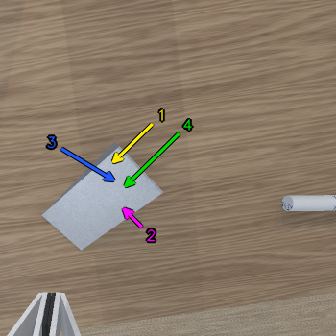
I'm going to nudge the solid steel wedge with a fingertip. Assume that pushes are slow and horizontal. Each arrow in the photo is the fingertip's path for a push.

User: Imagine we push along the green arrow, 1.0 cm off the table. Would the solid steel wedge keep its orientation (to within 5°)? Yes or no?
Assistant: No
